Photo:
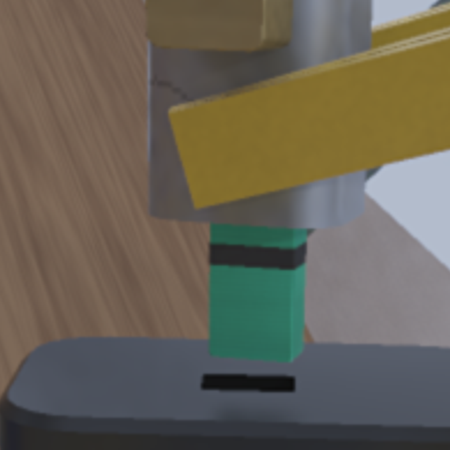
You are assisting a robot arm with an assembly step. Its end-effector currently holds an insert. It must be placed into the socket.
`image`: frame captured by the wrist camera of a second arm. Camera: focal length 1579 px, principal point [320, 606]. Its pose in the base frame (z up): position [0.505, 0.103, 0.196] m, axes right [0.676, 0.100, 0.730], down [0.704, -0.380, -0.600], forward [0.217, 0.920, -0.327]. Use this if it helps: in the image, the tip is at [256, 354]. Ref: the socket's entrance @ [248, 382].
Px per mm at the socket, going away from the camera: 3.2
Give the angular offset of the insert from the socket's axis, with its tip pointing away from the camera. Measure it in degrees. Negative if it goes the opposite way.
-2.3
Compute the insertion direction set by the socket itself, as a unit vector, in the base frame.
[0.71, 0.01, -0.71]
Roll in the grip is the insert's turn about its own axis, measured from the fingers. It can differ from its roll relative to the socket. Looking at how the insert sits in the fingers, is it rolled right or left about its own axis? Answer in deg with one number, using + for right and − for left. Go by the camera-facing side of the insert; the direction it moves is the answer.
-14.0
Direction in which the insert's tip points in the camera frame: [-0.03, 0.93, 0.36]
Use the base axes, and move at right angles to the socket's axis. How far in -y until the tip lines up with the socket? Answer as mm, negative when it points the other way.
-2.1
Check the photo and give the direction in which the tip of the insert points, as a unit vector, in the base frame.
[0.71, -0.03, -0.70]
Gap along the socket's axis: 3.0 mm
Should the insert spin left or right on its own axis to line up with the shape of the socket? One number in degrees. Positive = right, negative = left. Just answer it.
+14.1
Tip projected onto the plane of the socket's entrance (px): [255, 389]
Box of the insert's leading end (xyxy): [208, 346, 303, 363]
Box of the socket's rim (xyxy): [200, 373, 295, 392]
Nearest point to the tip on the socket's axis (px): [249, 347]
